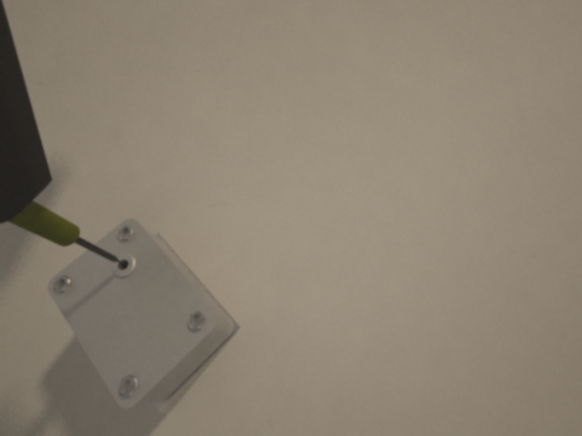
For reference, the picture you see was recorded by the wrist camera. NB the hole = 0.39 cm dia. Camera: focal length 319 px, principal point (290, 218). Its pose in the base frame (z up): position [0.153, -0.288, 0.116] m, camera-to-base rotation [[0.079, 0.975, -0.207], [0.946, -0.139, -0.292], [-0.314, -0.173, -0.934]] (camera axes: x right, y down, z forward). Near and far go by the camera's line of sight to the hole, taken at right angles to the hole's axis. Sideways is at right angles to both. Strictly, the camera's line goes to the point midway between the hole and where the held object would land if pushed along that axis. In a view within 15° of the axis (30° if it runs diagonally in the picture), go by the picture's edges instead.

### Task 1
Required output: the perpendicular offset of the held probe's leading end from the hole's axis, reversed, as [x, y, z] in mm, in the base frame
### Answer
[0.0, -0.6, 0.2]
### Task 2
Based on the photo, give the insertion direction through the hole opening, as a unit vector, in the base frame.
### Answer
[0.23, -0.24, -0.94]
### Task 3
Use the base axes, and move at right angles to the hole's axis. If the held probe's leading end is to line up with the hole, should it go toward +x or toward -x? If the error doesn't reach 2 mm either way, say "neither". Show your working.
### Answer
Move toward the bottom of the picture ≈ 0.3 mm, along [0.85, -0.42, 0.31]
Move away from the viewer ≈ 0.5 mm, along [-0.47, -0.87, 0.11]
x: 0.3 × 0.85 + 0.5 × -0.47 = 0.0 mm
Answer: neither
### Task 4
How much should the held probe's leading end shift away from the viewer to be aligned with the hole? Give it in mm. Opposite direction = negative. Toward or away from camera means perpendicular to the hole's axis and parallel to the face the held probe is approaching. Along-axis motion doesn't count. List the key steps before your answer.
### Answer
Tip at (119, 261), hole at (123, 264)
Gap along the axis ≈ 3.3 mm
Pushed straight in, it lands at (124, 264)
Its miss has a component of 1.3 px toward the viewer
Scale that way ≈ 2.44 px/mm
Offset = 1.3 / 2.44 = 0.5 mm
Answer: 0.5
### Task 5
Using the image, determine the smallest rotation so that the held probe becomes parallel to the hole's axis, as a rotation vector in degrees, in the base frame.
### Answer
[0, 0, 0]
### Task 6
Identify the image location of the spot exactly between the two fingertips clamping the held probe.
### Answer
(4, 204)
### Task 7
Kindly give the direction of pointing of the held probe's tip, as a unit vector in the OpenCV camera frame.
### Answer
[0.08, 0.42, 0.90]
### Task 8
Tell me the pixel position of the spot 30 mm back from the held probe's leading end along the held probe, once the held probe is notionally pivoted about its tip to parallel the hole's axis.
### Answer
(53, 227)
